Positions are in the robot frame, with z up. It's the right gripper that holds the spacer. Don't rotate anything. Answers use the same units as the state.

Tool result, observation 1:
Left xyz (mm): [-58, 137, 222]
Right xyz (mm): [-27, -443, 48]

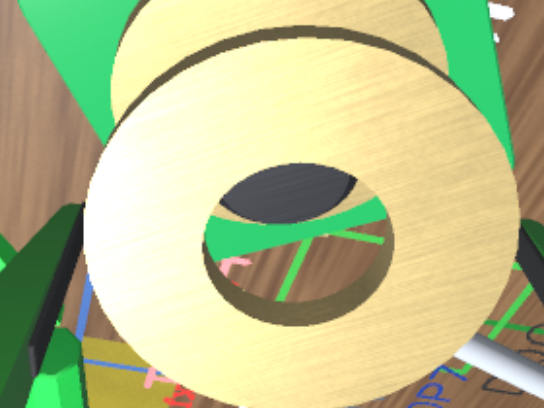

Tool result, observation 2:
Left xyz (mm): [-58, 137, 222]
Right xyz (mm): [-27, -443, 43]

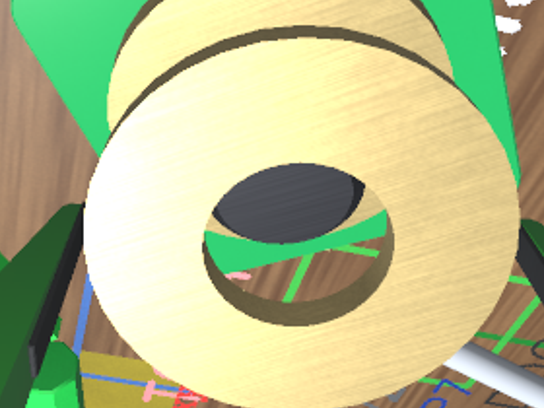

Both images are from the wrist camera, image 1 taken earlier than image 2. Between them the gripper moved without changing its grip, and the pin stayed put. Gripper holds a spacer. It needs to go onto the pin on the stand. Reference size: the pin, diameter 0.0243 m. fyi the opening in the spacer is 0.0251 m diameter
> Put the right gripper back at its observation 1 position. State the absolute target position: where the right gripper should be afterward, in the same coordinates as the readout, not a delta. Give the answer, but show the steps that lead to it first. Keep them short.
Now at [-27, -443, 43]
Move by [0, 0, 5]
x: -27 + 0 = -27
y: -443 + 0 = -443
z: 43 + 5 = 48
Answer: [-27, -443, 48]

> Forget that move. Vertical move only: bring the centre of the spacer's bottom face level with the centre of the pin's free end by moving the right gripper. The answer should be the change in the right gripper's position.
[0, 0, -8]

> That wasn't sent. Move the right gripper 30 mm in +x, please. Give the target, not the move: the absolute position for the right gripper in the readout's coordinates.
[3, -443, 43]
